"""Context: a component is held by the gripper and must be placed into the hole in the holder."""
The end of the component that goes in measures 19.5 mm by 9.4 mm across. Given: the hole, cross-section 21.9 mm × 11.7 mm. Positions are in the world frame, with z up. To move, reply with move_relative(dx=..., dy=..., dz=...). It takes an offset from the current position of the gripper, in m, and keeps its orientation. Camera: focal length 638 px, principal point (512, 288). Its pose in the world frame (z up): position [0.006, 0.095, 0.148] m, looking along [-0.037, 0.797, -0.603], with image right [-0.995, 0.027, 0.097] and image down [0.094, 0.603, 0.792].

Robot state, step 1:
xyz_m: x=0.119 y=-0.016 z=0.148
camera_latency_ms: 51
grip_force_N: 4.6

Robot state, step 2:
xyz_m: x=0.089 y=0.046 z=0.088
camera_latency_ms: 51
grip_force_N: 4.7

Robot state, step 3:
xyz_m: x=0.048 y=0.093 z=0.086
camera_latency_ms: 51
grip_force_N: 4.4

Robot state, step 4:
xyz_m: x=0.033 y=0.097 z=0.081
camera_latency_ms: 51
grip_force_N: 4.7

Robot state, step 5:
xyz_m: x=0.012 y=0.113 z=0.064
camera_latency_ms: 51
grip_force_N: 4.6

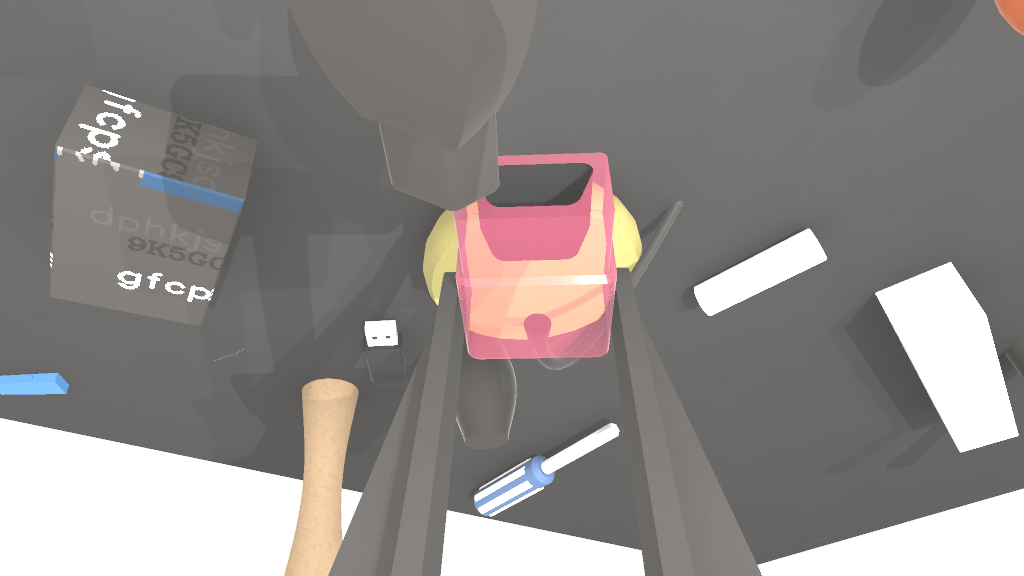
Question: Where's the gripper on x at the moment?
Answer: 0.012

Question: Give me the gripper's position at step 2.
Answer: x=0.089 y=0.046 z=0.088
